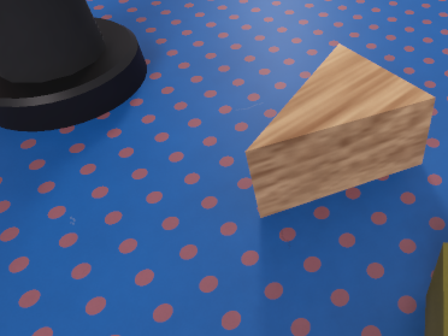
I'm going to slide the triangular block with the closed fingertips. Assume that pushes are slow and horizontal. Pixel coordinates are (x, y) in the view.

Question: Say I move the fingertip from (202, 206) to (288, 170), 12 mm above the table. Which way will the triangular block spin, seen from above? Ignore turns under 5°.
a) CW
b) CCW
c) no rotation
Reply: b
